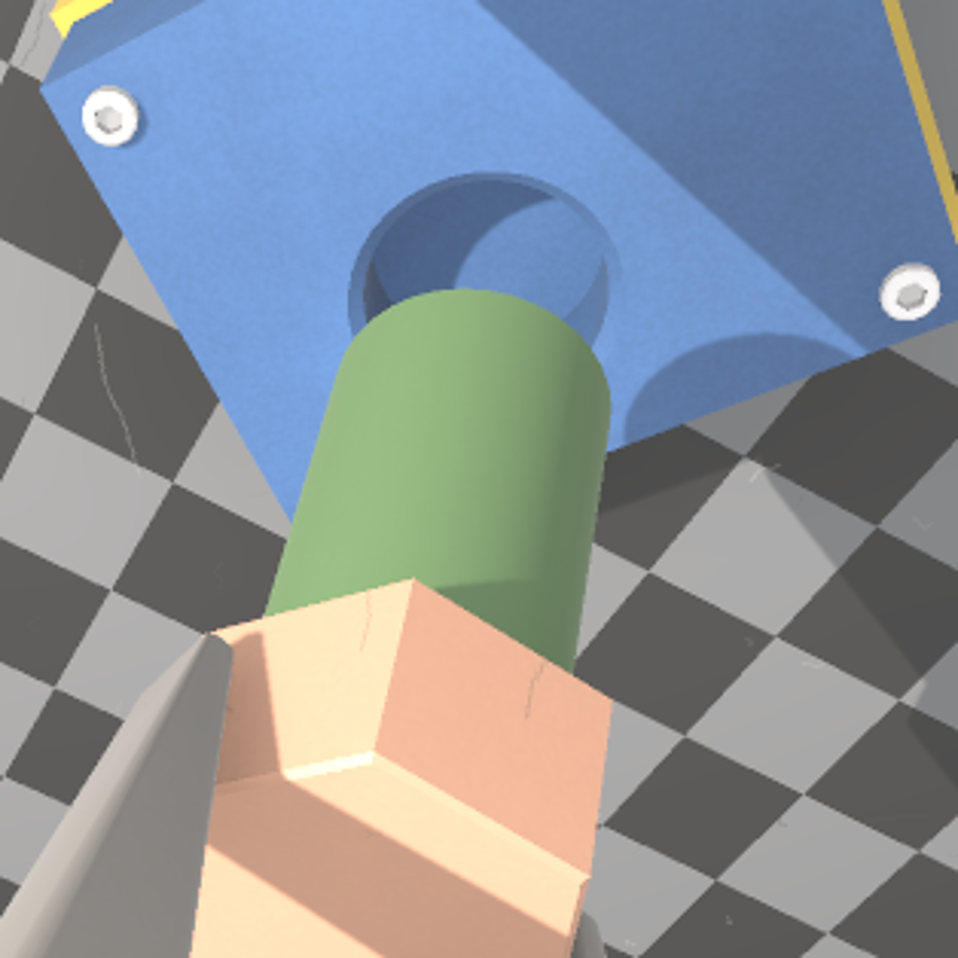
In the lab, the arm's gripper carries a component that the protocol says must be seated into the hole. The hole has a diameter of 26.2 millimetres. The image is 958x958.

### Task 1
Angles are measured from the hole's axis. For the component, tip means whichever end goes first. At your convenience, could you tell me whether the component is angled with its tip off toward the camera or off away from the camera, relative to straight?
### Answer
Toward
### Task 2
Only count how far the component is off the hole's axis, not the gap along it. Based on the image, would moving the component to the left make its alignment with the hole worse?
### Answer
Yes
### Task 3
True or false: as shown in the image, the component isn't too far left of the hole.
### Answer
False
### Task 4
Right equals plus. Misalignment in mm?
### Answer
-0.9 mm
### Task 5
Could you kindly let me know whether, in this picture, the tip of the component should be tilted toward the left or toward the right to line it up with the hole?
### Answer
The tip should be tilted toward the left.
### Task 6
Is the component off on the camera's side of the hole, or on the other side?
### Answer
the camera's side
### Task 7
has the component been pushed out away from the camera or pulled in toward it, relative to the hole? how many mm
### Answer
pulled in toward the camera, 10.8 mm
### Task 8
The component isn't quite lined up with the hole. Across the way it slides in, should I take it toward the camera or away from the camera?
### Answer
away
